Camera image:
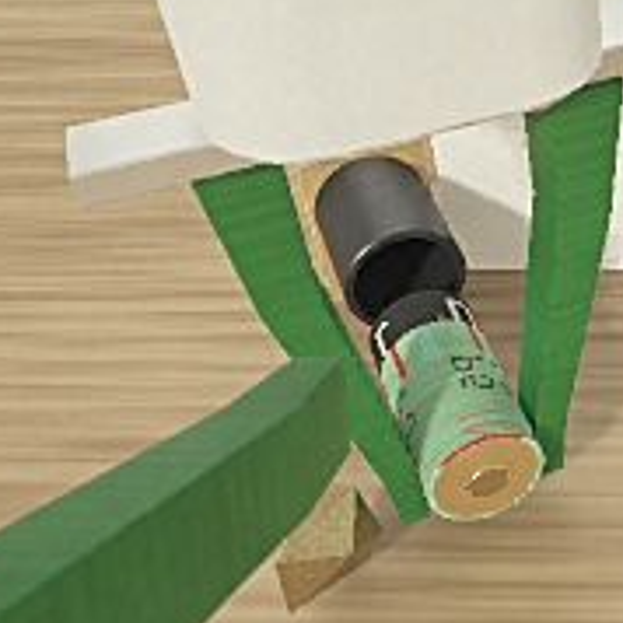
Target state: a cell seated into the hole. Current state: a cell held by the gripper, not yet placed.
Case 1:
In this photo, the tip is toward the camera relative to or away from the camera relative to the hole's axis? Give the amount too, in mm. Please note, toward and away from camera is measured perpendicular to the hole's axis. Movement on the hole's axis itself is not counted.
8 mm away
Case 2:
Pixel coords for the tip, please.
(421, 331)
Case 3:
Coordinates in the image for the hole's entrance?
(407, 282)
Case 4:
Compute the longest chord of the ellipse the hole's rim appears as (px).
109
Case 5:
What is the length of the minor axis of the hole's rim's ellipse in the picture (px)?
82
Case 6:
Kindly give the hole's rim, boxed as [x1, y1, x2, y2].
[353, 238, 458, 324]
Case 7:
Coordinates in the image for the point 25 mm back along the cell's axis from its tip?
(452, 399)
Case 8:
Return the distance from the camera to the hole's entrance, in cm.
25.9 cm
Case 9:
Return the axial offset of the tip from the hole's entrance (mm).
10
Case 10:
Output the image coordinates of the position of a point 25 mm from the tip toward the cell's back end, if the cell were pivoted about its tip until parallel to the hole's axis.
(452, 399)
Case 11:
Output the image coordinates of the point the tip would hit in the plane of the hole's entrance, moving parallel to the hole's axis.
(410, 306)
